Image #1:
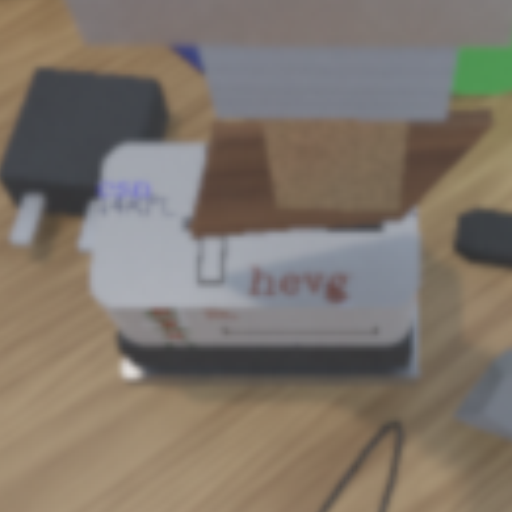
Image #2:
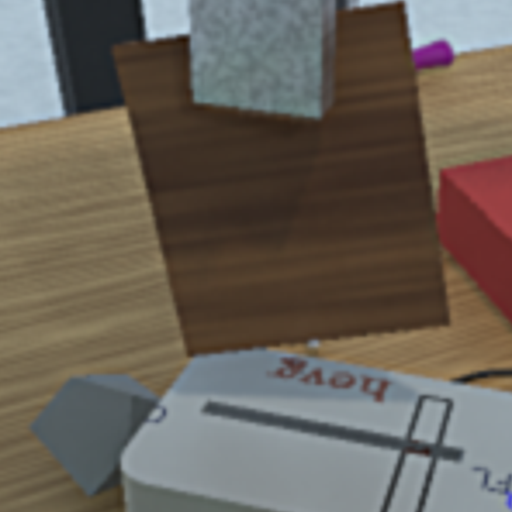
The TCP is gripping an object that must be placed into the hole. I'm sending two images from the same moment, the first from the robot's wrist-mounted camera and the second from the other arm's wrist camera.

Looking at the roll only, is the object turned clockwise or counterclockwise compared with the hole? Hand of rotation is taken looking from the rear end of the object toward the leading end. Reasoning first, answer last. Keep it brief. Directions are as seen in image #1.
Across its leading end, its midline runs from (190, 233) to (400, 215)
Matched to the hole, that would run from (189, 213) to (401, 233)
So it's rolled about 10° counterclockwise
So: counterclockwise
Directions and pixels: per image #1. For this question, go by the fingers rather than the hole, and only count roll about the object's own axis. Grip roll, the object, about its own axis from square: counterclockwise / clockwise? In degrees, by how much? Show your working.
Across its leading end, its midline runs from (190, 233) to (400, 215)
Square in the fingers, that would run from (189, 212) to (401, 235)
So it's rolled about 11° counterclockwise
So: counterclockwise, 11°
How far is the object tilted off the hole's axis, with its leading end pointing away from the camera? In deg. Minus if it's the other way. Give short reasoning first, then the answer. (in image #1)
Leading end at (298, 224)
10 mm back along its center line: (306, 211)
If it were straight, that would be at (296, 205)
The difference has a component of 6.3 px toward the camera
At about 3.92 px/mm, that's 6.3 / 3.92 = 1.6 mm
Its rear end leans asin(1.6 / 10) = 9° that way, so its leading end points away from the camera
So: +9
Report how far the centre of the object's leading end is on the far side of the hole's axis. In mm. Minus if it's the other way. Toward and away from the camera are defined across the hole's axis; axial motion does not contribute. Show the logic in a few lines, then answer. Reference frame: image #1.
Image #1: leading end at (298, 224), hole at (283, 224)
Image #2: leading end at (318, 338), hole at (330, 430)
Let g be the gap along the axis, d the offset away from image #1's camera, and s the offset to the right in image #1
s ≈ 3.7 mm
In image #1 it looks -0.6 mm out along the axis: 0.43 g + 0.9 d - 0.02 s = -0.6
In image #2 it looks 17.6 mm out along the axis: 0.78 g - 0.63 d + 0.06 s = 17.6
Solving: g = 15.7 mm, d = -8.1 mm
So: -8.1
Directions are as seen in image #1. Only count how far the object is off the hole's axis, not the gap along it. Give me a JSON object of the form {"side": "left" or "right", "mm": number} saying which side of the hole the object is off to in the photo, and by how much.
{"side": "right", "mm": 3.7}
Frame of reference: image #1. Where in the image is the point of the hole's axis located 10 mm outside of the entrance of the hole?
(280, 207)
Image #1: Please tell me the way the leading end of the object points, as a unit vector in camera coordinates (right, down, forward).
[-0.26, 0.24, 0.94]
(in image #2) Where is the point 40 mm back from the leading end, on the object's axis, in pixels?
(279, 137)
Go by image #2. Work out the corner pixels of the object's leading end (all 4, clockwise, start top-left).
(191, 350), (450, 319), (450, 326), (187, 357)
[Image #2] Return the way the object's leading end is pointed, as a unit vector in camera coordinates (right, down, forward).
[0.15, 0.93, 0.32]
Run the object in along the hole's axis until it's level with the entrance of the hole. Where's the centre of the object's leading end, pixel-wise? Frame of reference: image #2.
(316, 404)
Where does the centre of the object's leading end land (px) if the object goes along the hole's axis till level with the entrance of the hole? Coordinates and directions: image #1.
(302, 250)
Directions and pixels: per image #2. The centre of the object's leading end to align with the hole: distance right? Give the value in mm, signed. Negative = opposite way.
+2.8
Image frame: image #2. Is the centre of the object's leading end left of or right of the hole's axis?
left
